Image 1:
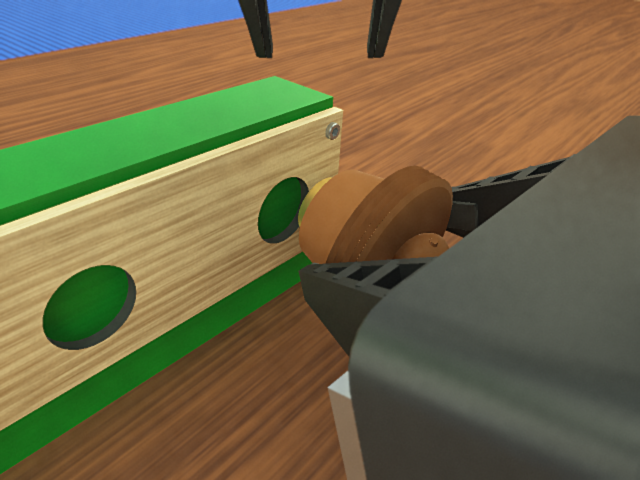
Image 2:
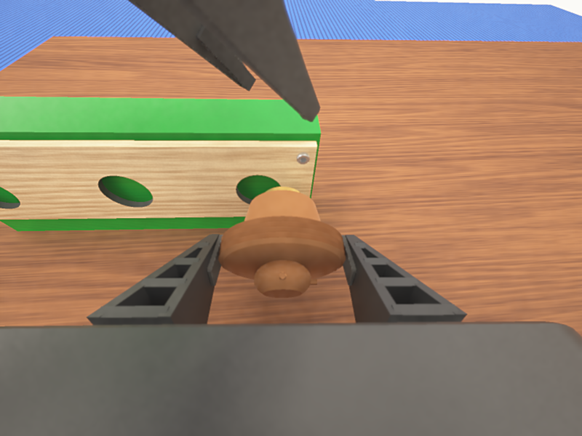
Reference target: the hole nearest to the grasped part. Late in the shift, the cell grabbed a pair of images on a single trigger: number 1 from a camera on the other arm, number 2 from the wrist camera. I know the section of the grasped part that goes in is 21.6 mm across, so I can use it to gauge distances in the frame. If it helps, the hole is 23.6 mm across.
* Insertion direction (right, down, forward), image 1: [-0.74, -0.42, 0.53]
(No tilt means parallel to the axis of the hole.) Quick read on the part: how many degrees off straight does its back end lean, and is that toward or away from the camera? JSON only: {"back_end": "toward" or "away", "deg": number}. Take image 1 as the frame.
{"back_end": "away", "deg": 3}
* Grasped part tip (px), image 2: (282, 199)
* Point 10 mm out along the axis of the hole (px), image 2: (258, 207)
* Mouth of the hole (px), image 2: (259, 191)
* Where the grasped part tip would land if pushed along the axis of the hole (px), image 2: (282, 192)
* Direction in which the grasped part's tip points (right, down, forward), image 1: [-0.72, -0.50, 0.48]
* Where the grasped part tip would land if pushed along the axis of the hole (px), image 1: (309, 199)
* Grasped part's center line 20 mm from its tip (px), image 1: (365, 234)
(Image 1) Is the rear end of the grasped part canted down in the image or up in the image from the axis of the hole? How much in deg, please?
5° down
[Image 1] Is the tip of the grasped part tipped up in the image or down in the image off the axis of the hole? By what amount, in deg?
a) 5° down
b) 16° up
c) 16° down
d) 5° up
d
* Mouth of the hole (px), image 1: (284, 210)
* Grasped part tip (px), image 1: (319, 204)
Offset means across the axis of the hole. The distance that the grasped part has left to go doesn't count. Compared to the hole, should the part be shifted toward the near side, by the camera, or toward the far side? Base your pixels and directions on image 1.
Toward the near side, 9 mm.
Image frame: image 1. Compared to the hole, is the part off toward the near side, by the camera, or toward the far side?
Toward the far side, 9 mm.
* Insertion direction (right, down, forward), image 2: [-0.04, -0.81, 0.59]
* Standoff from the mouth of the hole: 5 mm
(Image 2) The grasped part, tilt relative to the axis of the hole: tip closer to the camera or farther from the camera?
Closer
